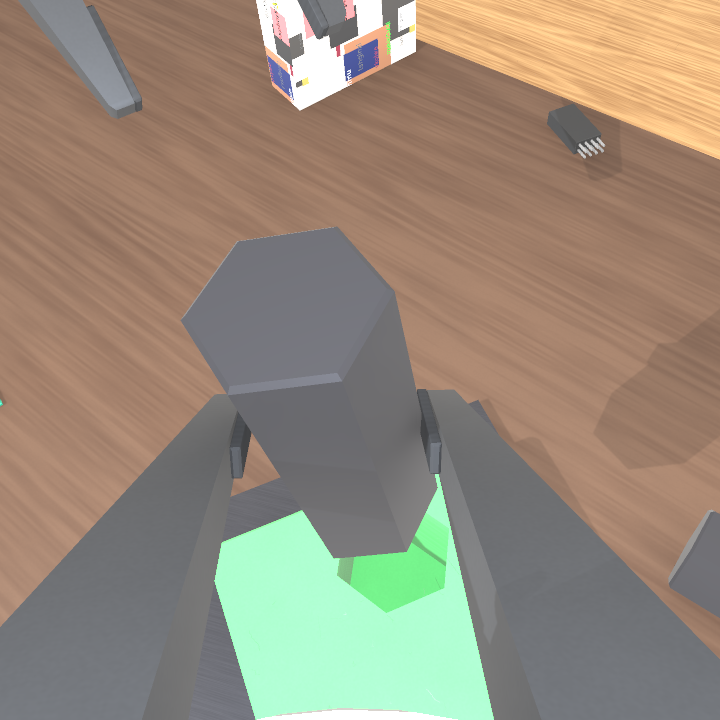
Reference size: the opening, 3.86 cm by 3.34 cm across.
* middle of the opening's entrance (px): (393, 551)
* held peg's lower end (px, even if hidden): (367, 496)
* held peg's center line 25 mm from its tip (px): (349, 453)
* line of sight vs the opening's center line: 20°
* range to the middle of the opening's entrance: 25.0 cm
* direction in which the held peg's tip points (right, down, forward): [0.17, 0.52, 0.84]
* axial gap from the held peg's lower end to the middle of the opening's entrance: 61 mm
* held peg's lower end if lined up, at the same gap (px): (385, 464)
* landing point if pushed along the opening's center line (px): (379, 578)
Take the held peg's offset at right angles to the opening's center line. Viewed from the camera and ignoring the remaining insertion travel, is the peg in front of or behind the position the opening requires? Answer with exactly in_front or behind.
in_front
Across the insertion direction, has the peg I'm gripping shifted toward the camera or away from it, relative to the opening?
It has shifted toward the camera.
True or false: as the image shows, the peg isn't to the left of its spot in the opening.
False
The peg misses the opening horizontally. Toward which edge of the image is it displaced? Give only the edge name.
left
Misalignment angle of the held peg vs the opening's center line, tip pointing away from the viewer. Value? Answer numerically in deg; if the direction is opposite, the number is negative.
2
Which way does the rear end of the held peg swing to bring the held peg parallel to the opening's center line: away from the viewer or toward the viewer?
away
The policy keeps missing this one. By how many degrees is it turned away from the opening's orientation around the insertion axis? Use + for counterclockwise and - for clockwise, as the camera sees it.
-20°
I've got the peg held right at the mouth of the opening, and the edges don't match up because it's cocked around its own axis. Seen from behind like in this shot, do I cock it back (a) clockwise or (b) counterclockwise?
b
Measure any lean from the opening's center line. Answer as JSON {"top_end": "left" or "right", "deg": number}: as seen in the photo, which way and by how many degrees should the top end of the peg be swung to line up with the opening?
{"top_end": "right", "deg": 6}
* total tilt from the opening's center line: 6°
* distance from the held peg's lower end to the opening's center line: 10 mm
